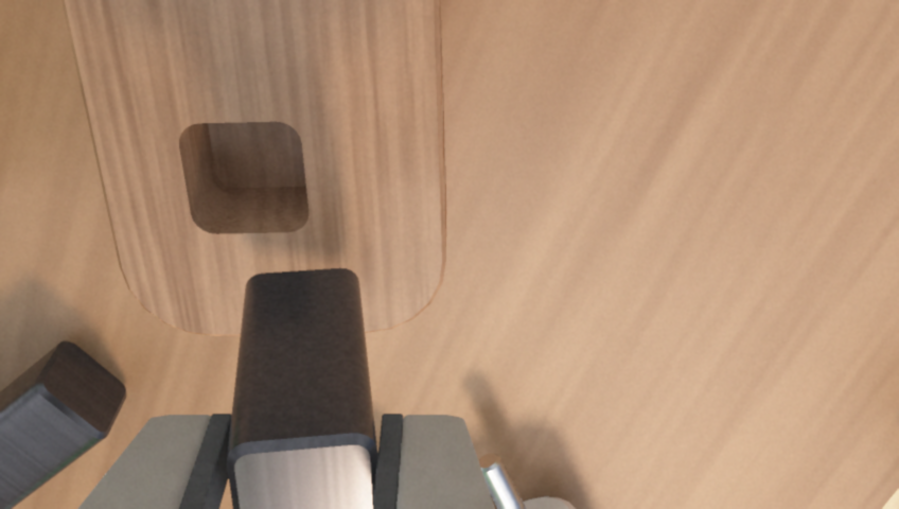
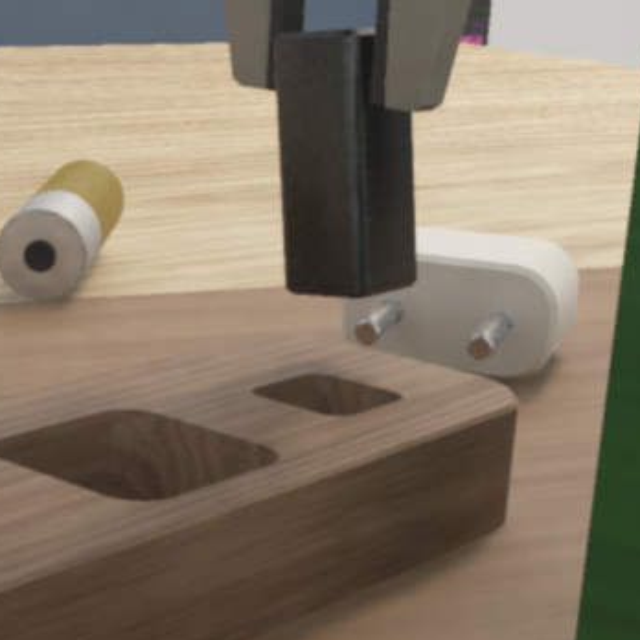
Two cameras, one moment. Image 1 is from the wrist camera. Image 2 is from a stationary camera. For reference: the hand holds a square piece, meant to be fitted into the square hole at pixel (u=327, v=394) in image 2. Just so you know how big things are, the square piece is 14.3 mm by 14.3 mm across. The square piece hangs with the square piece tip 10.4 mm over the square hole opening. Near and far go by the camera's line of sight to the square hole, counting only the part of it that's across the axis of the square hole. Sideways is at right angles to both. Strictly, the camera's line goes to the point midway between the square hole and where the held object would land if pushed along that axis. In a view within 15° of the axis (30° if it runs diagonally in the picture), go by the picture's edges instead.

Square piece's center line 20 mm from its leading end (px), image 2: [345, 142]
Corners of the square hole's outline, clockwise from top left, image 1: [175, 123], [299, 120], [311, 232], [194, 234]
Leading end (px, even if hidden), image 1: [305, 316]
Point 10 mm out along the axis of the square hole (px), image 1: [229, 212]
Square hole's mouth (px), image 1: [245, 179]
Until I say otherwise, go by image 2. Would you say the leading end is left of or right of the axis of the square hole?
Right
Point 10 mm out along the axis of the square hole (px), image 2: [333, 319]
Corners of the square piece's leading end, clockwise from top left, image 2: [286, 294], [343, 281], [416, 285], [360, 299]
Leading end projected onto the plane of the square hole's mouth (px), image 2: [345, 362]
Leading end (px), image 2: [351, 289]
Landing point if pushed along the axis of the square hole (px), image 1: [315, 276]
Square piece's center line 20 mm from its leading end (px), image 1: [305, 409]
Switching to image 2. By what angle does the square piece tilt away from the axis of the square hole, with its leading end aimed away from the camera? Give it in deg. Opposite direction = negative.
-4
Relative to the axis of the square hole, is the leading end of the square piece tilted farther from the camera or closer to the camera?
Closer
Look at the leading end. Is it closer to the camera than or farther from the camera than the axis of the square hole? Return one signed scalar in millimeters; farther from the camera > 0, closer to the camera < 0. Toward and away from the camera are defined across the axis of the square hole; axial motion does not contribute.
17
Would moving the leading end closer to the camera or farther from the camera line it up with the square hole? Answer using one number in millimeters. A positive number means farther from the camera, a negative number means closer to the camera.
-17
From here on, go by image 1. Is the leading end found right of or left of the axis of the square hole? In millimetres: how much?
13 mm right
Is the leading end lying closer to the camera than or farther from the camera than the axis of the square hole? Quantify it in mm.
11 mm farther
